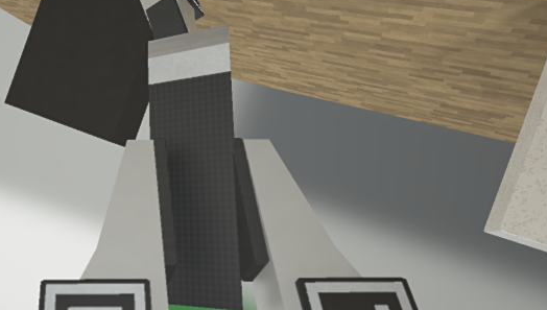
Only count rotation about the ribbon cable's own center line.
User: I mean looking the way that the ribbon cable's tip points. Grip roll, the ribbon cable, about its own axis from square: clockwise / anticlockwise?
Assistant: Anticlockwise
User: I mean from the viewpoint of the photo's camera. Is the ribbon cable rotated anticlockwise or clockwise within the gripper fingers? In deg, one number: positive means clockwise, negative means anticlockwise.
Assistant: -30
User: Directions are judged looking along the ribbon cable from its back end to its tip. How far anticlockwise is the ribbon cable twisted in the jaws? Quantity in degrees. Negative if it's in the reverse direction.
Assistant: +30
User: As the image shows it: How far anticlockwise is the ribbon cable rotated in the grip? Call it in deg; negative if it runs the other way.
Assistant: +30
